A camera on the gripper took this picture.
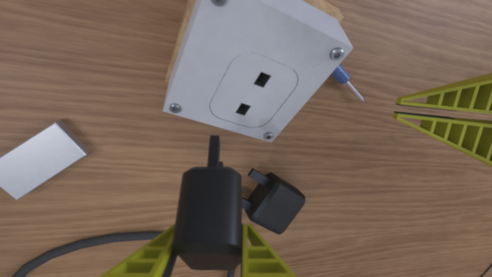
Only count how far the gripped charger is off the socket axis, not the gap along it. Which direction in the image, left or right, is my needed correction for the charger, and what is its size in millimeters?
Right, 18 mm
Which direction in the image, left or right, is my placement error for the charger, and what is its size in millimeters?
Left, 18 mm
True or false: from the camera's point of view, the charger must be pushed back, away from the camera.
False
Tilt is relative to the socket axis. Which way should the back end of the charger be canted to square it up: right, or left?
It should be canted right.
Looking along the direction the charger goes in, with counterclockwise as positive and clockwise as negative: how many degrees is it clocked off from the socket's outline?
26°
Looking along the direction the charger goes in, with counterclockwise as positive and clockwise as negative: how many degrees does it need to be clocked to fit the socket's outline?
-26°
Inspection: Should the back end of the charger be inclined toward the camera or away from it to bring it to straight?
The back end should be inclined 5° toward the camera.
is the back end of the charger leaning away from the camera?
yes
